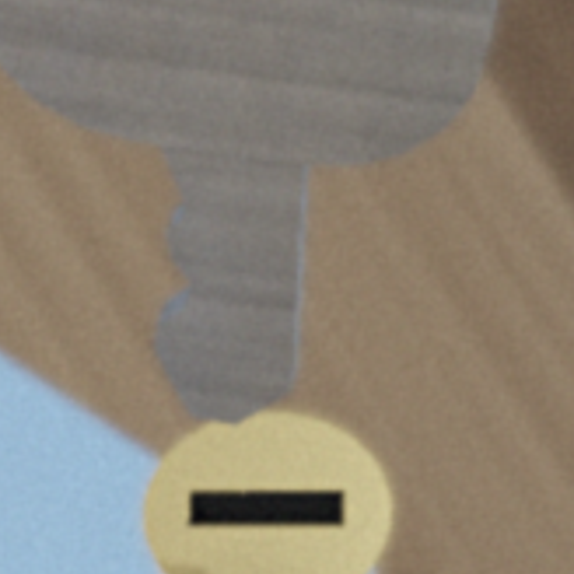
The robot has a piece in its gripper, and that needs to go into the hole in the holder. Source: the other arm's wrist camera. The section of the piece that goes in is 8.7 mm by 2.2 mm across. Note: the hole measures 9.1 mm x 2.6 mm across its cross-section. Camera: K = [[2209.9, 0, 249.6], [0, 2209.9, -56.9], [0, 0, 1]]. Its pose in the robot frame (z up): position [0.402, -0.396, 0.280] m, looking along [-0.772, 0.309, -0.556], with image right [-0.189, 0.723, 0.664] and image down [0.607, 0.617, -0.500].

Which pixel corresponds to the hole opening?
x=266, y=509
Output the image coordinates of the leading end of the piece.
x=217, y=408
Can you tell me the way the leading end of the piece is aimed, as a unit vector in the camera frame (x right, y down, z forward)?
[-0.03, 0.85, 0.52]
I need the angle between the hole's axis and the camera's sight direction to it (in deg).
37.9 degrees
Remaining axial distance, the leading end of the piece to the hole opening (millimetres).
8.6 mm
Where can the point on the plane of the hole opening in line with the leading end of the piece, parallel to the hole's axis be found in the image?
x=224, y=505
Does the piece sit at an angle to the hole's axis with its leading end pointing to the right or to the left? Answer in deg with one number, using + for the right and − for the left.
-4.2
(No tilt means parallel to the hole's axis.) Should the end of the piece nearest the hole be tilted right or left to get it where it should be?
right
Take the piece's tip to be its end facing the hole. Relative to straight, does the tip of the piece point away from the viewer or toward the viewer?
toward
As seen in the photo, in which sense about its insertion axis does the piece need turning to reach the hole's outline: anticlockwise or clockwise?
anticlockwise
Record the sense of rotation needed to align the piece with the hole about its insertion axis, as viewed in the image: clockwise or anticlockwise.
anticlockwise
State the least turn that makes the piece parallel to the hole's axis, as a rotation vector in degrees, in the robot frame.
[3, 5, 5]
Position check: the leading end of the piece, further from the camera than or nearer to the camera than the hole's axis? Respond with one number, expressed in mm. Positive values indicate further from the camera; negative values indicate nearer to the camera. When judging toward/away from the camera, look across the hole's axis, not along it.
0.5
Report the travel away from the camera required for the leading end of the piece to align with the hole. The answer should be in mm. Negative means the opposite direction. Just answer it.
-0.5
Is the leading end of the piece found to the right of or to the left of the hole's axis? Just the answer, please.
left
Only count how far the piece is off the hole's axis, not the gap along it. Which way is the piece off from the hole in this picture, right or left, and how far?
Left, 2.4 mm
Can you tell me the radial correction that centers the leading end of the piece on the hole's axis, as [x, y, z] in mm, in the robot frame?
[-0.1, 1.8, 1.8]
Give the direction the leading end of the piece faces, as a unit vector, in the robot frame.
[0.12, 0.67, -0.73]
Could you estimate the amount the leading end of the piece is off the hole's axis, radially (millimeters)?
2.5 mm
